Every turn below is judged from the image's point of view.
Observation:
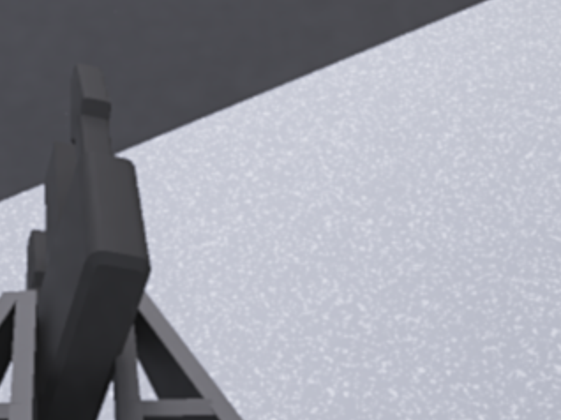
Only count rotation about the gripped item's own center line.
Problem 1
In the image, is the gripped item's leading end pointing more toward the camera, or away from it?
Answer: away
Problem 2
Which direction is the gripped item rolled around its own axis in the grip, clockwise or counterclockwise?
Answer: clockwise
